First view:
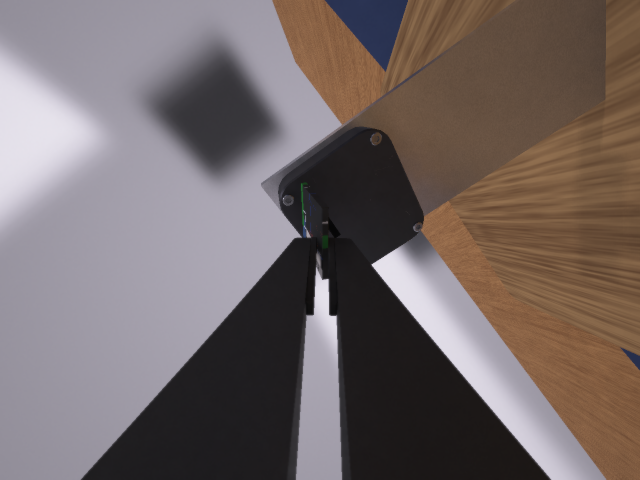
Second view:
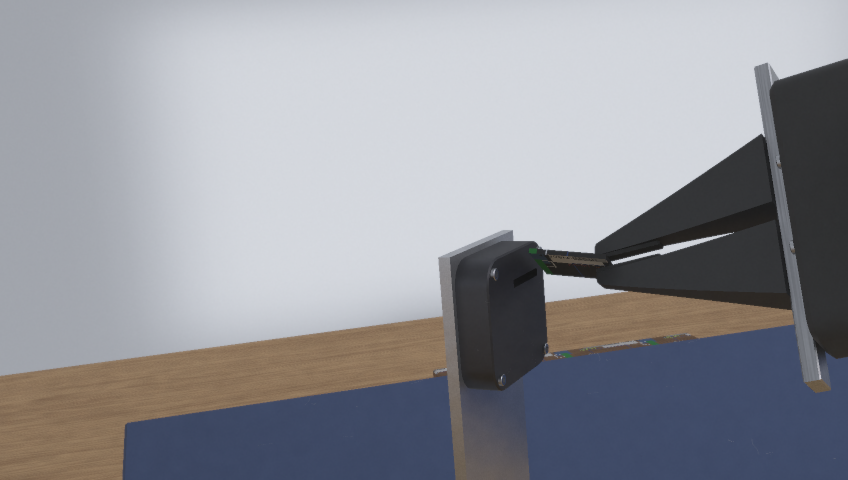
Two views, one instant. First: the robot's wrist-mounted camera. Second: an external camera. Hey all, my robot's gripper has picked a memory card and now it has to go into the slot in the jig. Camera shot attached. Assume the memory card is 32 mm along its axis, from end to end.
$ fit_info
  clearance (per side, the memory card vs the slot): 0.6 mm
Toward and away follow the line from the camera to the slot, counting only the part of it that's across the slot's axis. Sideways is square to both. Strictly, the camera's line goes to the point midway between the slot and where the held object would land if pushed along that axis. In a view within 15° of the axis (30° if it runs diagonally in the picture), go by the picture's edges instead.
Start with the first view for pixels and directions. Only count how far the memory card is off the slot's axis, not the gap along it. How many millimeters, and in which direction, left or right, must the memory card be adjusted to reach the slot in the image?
6.5 mm, right
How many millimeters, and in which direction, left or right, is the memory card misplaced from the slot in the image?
6.5 mm, left
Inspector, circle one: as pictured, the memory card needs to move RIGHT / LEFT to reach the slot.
Right
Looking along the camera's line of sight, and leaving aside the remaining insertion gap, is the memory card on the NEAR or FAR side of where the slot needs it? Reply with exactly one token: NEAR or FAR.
NEAR
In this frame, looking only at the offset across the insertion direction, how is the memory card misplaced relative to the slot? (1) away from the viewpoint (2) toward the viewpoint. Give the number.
2
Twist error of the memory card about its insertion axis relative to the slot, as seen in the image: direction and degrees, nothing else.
clockwise 32°
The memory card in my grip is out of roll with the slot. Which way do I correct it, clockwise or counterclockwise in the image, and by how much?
Counterclockwise, by 32°.
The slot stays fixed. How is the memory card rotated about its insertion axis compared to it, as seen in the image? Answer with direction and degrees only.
clockwise 32 degrees
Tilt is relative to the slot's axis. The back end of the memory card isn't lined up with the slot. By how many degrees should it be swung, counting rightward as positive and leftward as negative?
-4°
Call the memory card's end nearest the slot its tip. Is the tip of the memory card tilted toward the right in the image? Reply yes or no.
no
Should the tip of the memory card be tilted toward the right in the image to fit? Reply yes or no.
yes
